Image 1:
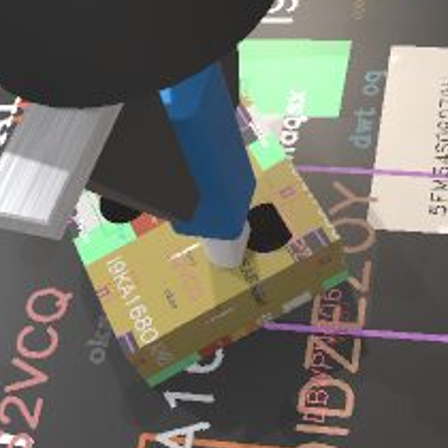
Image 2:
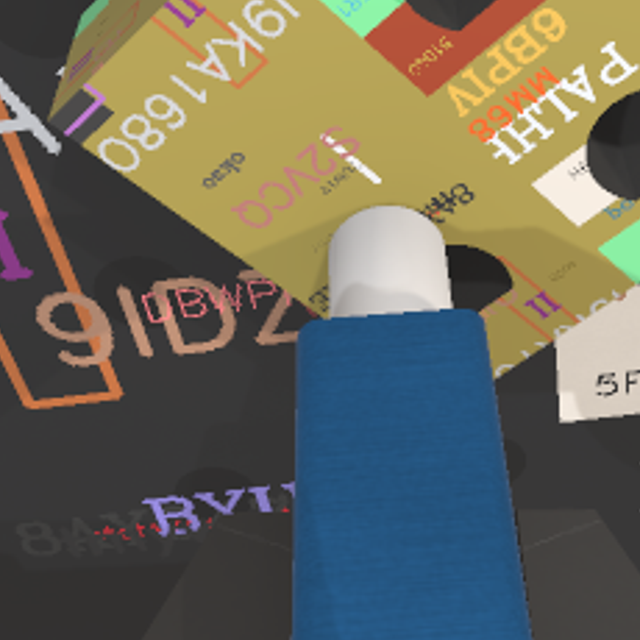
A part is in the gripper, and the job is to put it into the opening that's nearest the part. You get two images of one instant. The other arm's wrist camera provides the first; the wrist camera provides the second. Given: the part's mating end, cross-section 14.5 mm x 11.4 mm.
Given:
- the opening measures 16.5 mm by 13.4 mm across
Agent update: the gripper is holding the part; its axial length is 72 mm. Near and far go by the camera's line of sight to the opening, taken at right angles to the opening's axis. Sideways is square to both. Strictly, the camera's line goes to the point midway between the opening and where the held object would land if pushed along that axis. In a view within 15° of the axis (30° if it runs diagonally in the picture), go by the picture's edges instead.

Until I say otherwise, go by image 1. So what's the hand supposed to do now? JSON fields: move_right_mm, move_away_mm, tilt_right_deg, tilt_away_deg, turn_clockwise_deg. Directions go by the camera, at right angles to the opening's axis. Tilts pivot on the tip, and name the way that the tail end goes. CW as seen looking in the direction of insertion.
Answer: {"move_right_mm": 11.2, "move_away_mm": 1.9, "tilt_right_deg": -1, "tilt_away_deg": -1, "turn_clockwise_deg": -40}
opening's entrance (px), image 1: (266, 227)
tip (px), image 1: (232, 247)
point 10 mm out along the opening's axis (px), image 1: (260, 208)
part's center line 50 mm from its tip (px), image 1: (189, 140)
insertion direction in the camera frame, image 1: [0.05, 0.43, 0.90]
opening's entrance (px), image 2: (450, 293)
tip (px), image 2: (386, 249)
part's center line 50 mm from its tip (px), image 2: (408, 587)
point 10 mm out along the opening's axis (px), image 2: (455, 347)
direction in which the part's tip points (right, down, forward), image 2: [-0.06, -0.67, 0.74]
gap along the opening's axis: 0 mm
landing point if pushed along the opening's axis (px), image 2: (386, 248)
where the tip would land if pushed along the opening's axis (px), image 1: (232, 247)
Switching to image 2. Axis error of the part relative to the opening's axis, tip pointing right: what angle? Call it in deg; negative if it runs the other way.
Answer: -1
